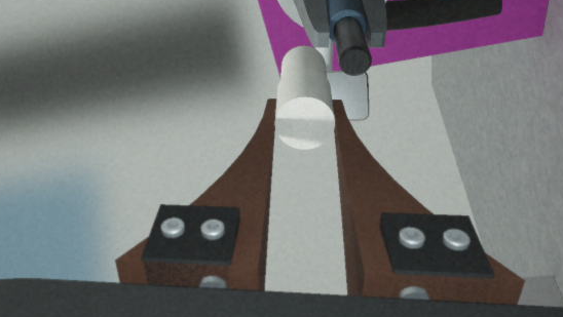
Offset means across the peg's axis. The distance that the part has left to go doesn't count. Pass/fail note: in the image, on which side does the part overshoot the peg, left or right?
Left
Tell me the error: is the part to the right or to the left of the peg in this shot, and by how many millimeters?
To the left, 20.6 millimeters
